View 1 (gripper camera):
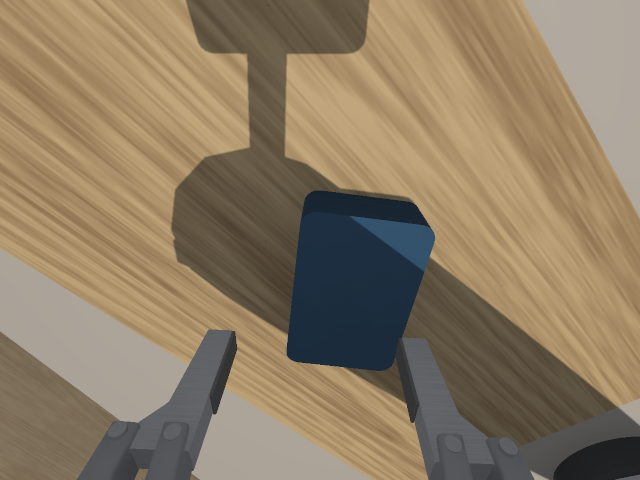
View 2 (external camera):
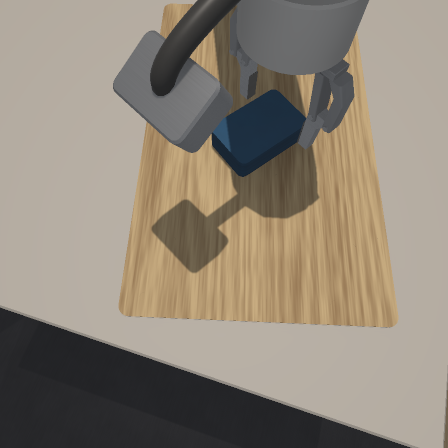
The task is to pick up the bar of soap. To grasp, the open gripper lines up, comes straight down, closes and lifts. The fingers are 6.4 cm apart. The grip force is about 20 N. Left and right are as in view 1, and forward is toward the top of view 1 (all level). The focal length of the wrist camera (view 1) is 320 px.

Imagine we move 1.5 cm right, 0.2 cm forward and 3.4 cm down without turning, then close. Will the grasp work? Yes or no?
Yes

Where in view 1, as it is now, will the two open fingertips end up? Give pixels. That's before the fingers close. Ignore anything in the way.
[284, 285] and [415, 291]

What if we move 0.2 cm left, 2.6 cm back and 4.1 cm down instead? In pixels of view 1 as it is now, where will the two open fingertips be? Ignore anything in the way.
[257, 318] and [373, 323]

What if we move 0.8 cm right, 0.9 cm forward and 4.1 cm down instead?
[270, 265] and [398, 271]

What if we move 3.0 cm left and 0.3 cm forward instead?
[159, 333] and [320, 340]

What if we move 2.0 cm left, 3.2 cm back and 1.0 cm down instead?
[207, 372] and [342, 378]
